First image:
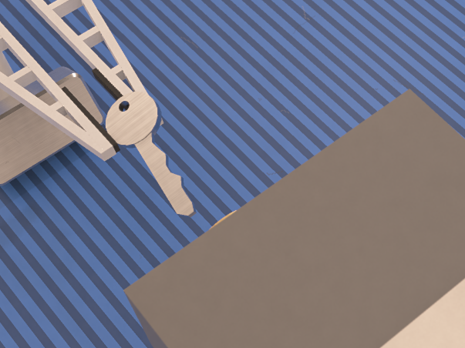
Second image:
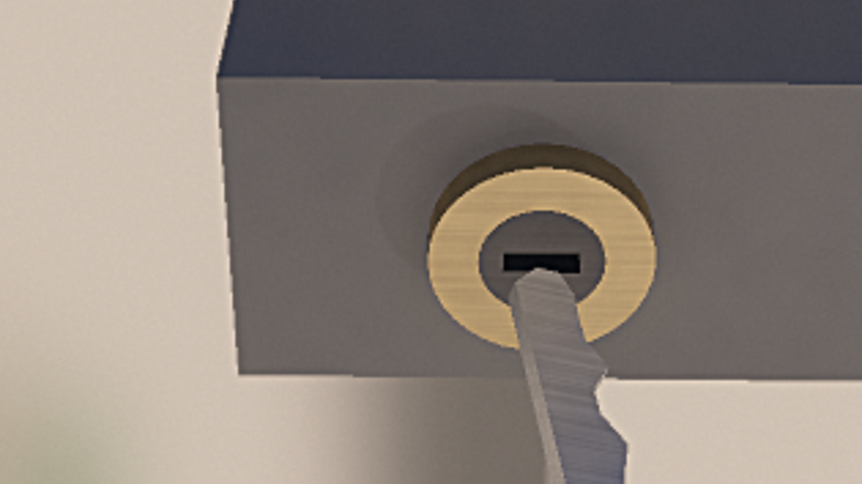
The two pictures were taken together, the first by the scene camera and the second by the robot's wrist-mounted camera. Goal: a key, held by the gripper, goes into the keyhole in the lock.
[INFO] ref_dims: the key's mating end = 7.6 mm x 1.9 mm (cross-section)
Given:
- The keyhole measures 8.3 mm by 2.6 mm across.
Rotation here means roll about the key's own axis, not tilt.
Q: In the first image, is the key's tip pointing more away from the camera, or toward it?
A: Toward

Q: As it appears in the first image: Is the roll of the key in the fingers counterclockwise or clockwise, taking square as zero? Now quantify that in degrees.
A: 20° counterclockwise
